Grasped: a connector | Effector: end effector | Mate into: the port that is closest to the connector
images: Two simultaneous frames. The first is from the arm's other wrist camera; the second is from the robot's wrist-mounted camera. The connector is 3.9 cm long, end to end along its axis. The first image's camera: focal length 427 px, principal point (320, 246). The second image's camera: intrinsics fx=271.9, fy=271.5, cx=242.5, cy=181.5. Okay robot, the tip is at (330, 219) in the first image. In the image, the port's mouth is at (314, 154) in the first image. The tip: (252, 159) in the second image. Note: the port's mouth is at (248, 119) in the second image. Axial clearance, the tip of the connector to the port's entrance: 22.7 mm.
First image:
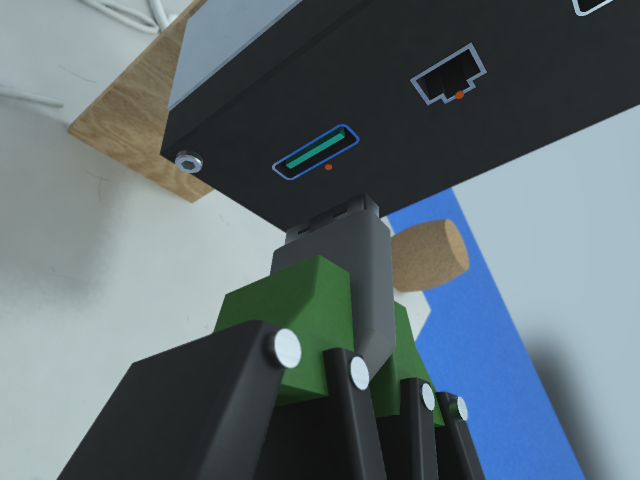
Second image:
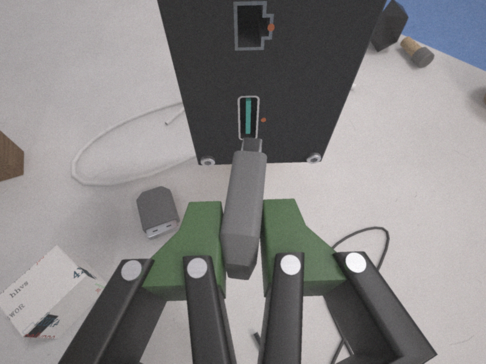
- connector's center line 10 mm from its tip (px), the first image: (328, 254)
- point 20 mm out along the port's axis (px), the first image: (316, 216)
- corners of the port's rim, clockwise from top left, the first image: (272, 166), (343, 124), (358, 140), (289, 179)
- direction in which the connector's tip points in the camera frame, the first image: [0.06, -0.78, 0.62]
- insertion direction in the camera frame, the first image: [-0.03, -0.85, 0.52]
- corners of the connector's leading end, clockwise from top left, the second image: (242, 136), (262, 138), (259, 177), (243, 175)
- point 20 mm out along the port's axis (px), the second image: (250, 159)
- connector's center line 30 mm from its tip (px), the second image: (241, 240)
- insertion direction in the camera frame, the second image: [-0.03, -0.85, 0.52]
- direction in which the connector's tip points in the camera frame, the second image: [0.12, -0.85, 0.52]
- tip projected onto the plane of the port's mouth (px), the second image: (249, 112)
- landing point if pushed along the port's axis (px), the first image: (326, 147)
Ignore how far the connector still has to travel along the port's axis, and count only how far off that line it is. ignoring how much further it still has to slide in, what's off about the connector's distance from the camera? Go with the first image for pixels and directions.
it's too close
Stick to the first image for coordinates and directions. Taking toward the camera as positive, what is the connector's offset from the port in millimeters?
2 mm
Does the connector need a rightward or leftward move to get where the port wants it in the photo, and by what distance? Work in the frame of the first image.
Leftward, 3 mm
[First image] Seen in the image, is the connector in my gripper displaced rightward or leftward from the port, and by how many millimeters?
Rightward, 3 mm
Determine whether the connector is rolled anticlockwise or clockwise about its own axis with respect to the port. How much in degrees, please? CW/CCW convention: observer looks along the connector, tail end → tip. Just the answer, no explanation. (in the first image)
0 degrees
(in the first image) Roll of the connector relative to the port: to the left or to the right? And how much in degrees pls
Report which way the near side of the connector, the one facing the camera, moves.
0 degrees
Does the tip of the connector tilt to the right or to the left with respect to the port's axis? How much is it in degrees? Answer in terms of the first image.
right, 5 degrees
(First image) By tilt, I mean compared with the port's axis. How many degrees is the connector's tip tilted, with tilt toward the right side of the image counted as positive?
5°
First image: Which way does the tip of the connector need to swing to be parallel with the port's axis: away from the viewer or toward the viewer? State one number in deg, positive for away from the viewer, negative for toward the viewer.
-7
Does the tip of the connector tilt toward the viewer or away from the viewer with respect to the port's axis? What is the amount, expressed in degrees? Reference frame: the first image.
away, 7 degrees
